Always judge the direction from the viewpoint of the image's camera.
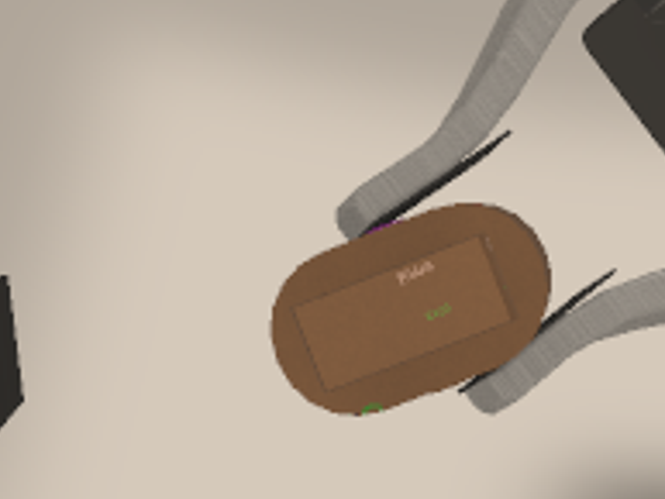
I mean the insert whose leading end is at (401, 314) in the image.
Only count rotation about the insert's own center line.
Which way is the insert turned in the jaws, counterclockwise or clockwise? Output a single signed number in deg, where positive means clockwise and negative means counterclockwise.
16.0
